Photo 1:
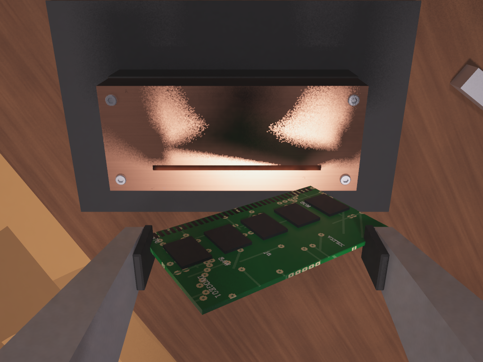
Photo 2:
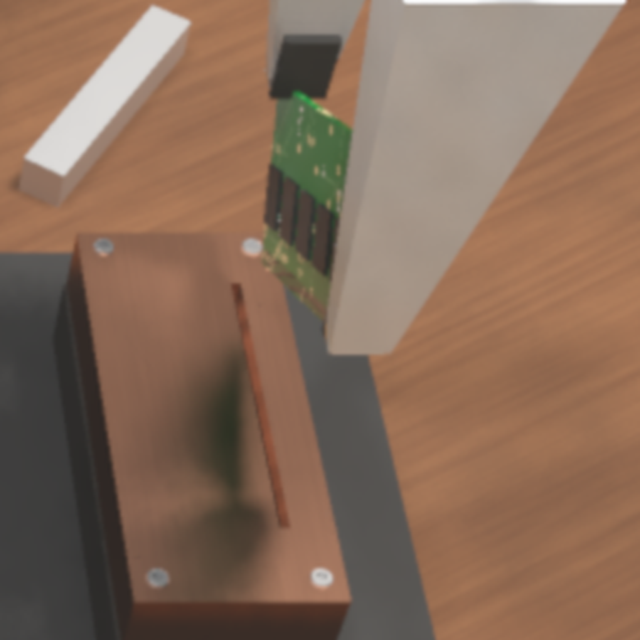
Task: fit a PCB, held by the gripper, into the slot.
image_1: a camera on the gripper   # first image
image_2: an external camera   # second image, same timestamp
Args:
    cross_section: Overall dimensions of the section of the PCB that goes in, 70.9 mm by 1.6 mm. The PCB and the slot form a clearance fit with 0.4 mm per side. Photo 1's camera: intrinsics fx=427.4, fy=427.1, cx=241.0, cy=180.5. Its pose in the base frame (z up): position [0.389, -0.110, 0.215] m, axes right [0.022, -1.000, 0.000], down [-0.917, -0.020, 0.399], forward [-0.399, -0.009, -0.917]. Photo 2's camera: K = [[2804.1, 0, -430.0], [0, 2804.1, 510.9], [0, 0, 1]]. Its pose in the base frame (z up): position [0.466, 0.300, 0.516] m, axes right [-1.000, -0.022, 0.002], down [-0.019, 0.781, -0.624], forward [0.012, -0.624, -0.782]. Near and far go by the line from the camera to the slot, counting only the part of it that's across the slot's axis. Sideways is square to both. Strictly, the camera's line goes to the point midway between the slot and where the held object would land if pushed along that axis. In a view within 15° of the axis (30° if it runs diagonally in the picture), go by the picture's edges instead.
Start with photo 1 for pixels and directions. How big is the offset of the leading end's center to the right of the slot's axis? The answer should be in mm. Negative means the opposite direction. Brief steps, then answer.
Leading end at (235, 209), slot at (236, 167)
Gap along the axis ≈ 32.4 mm
Pushed straight in, it lands at (236, 174)
Its miss has a component of 0.4 px left
Scale that way ≈ 2.34 px/mm
Offset = 0.4 / 2.34 = 0.2 mm
Answer: -0.2
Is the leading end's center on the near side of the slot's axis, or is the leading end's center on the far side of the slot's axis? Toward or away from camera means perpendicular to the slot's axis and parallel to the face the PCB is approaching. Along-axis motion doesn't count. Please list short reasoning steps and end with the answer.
Photo 1: leading end at (235, 209), slot at (236, 167)
Photo 2: leading end at (305, 302), slot at (259, 401)
Let g be the gap along the axis, d the offset away from photo 1's camera, and s the offset to the right in photo 1
s ≈ -0.2 mm
In photo 1 it looks 15.1 mm out along the axis: 0.37 g + 0.93 d = 15.1
In photo 2 it looks 22.7 mm out along the axis: 0.68 g + 0.24 d + 0.69 s = 22.7
Solving: g = 32.4 mm, d = 3.3 mm
Answer: far side
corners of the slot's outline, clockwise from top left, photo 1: (154, 165), (319, 165), (319, 170), (154, 170)
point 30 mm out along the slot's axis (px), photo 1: (236, 198)
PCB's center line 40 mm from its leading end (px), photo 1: (309, 264)
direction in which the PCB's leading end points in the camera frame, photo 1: [-0.55, -0.34, 0.76]
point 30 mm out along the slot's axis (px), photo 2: (286, 309)
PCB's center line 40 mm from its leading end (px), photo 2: (323, 114)
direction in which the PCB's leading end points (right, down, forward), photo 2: [-0.01, 0.95, 0.31]
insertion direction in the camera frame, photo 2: [0.00, 0.62, 0.78]
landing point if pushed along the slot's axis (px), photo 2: (274, 402)
